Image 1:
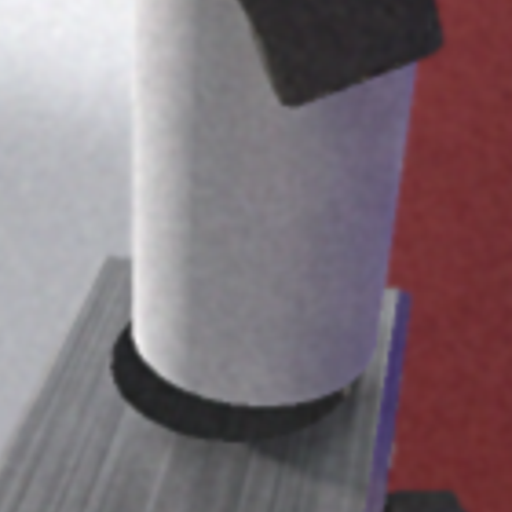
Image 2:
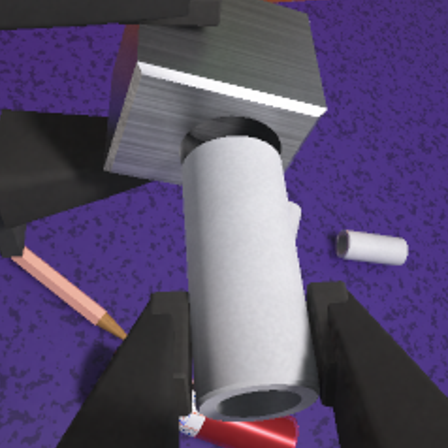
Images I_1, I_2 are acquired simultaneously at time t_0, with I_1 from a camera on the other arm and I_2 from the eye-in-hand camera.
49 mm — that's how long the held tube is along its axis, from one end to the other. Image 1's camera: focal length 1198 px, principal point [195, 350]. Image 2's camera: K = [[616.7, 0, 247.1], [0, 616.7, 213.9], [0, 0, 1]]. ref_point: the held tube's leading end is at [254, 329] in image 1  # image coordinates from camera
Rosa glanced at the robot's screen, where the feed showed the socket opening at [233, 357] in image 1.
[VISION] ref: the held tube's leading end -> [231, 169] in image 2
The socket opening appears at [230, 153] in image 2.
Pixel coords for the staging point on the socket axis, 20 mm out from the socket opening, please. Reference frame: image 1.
[235, 155]

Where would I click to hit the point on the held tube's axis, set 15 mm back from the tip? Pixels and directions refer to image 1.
[265, 173]

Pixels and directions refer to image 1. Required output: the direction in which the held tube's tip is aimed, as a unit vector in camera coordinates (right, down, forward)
[-0.03, 0.80, 0.59]

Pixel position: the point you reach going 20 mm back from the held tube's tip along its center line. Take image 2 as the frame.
[241, 251]

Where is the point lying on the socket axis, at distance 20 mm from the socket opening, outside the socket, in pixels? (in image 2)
[235, 231]

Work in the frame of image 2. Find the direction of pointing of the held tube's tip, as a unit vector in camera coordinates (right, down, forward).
[-0.11, -0.83, 0.55]

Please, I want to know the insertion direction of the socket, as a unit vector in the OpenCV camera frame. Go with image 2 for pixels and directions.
[-0.07, -0.81, 0.59]

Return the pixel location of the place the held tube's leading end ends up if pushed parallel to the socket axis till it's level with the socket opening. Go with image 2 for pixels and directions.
[231, 159]

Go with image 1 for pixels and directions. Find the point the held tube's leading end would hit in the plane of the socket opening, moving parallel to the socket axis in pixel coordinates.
[254, 355]

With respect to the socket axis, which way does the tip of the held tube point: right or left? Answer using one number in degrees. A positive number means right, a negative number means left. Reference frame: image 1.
-2

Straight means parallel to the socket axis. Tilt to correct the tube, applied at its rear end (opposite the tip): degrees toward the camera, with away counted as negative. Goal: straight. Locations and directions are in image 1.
3°

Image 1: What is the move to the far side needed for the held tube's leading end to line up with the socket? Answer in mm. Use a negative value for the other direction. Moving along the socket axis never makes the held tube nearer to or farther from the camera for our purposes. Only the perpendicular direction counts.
-0.4

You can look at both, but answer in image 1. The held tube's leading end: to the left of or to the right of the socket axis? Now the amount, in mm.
right, 1.8 mm

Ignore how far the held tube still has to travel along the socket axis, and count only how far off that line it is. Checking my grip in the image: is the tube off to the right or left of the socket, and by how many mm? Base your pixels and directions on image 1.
Right, 1.8 mm

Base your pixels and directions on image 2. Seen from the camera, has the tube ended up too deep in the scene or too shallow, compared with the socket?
Too deep

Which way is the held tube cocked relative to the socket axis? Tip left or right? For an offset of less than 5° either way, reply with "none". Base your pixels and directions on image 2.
none

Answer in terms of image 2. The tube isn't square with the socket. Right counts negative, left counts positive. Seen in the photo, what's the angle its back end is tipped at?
-2°
